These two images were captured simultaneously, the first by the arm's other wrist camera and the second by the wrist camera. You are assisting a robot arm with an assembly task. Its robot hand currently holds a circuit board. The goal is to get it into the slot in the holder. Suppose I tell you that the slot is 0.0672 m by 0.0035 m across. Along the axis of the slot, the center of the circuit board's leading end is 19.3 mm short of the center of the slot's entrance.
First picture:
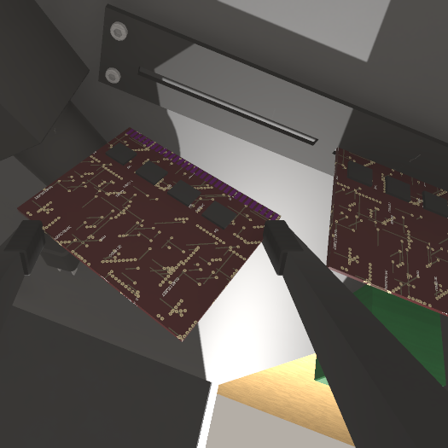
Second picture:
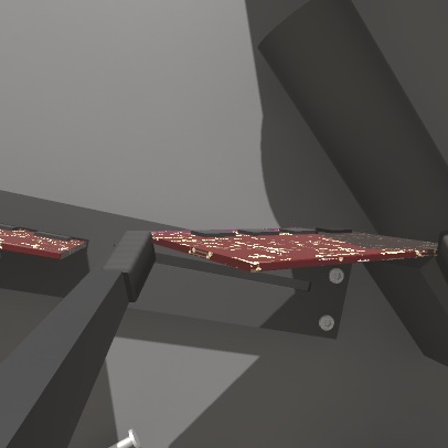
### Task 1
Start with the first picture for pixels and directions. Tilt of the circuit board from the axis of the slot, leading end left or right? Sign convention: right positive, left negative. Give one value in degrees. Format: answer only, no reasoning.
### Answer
22

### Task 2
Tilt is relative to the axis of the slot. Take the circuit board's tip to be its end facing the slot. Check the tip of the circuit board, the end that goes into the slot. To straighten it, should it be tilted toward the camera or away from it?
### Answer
Toward the camera

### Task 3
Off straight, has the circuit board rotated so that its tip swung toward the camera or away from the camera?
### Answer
Away from the camera

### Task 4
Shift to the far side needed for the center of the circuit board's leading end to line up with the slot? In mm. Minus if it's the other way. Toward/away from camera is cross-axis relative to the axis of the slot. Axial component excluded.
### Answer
-13.5

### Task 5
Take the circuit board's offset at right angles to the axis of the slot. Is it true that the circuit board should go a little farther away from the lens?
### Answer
No

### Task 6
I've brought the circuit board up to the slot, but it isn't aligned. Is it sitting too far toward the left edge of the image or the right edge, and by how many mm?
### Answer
The left edge, 2.6 mm

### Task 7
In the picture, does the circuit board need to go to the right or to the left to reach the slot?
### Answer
It needs to go to the right.

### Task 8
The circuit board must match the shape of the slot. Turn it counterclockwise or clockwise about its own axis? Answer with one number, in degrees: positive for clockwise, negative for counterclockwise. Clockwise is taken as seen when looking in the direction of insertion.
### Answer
12

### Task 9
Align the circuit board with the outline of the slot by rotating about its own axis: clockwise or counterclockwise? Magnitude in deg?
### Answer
Clockwise, 12°
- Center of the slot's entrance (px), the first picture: (227, 106)
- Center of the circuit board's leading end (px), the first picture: (199, 169)
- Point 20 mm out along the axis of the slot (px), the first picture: (214, 146)
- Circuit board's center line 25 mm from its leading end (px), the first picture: (154, 210)
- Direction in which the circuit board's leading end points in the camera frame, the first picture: [0.63, -0.61, 0.48]
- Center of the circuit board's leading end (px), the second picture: (241, 231)
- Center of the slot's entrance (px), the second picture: (218, 269)
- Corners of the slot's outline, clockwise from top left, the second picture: (113, 244), (311, 282), (309, 291), (111, 255)
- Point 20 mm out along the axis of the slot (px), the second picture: (228, 276)
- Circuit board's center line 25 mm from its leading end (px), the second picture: (294, 241)
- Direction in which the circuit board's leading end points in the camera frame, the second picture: [-0.63, -0.12, 0.77]
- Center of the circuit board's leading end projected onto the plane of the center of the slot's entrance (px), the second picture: (229, 230)
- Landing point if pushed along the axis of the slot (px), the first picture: (211, 132)

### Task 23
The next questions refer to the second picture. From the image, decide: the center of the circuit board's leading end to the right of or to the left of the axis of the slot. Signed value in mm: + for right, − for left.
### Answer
4.0

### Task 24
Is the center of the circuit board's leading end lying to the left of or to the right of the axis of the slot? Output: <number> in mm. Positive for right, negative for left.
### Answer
4.0

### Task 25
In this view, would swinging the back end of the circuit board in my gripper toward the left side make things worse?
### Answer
No

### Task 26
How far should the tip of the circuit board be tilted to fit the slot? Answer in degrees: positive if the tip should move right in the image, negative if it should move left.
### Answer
+21°
